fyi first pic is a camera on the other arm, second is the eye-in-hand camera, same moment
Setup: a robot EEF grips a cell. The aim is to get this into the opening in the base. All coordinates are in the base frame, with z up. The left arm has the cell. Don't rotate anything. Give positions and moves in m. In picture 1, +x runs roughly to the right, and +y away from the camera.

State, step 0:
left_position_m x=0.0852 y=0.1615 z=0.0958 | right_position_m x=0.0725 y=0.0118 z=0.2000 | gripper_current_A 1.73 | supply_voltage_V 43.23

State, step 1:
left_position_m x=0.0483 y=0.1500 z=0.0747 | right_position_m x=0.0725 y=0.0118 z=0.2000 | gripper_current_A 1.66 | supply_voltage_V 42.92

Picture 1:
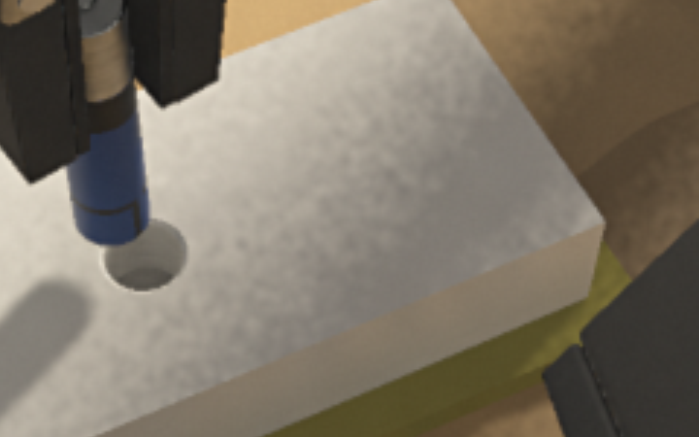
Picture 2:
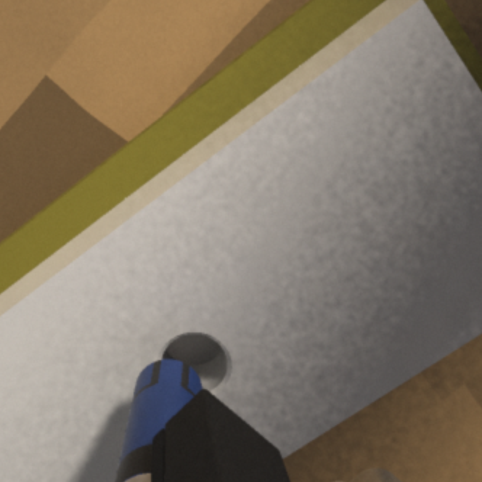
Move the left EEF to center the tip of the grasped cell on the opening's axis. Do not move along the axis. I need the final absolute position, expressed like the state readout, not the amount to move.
x=0.0522 y=0.1493 z=0.0747
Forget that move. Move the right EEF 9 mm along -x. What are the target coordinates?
x=0.0635 y=0.0118 z=0.2000
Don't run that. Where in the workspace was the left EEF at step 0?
x=0.0852 y=0.1615 z=0.0958
